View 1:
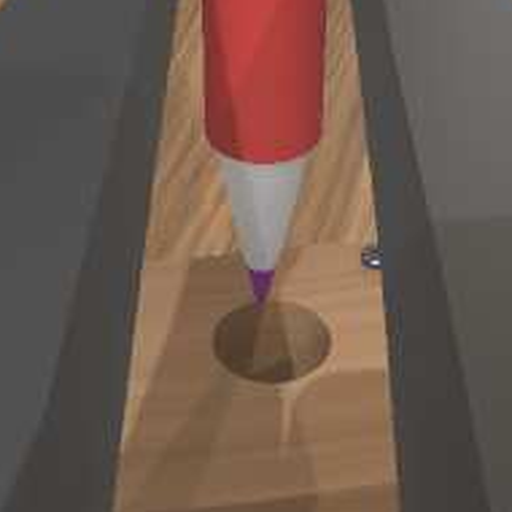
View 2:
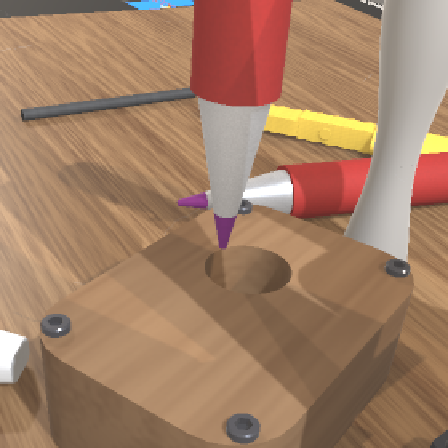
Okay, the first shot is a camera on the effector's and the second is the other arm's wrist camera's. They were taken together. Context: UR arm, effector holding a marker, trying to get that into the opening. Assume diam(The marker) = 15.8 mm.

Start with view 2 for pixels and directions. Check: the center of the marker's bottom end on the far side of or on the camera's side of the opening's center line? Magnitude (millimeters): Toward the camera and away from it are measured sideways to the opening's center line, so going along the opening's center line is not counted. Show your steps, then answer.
View 2: lower end at (222, 246), opening at (248, 268)
View 1: lower end at (260, 299), opening at (271, 340)
Let g be the gap along the axis, d the offset away from view 2's camera, and s the offset to the right in view 2
s ≈ -5.5 mm
In view 2 it looks 3.9 mm out along the axis: 0.84 g + 0.54 d + 0.01 s = 3.9
In view 1 it looks -1.8 mm across the axis (right is positive): 0.74 d + 0.67 s = -1.8
Solving: g = 3.1 mm, d = 2.5 mm
Answer: far side, 2.5 mm
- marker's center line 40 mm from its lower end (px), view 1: (263, 78)
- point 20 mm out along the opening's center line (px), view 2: (258, 177)
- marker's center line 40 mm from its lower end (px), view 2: (239, 40)
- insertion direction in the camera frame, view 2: [-0.08, 0.79, 0.60]
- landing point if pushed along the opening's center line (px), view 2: (221, 259)
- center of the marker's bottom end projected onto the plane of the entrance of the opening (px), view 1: (260, 313)
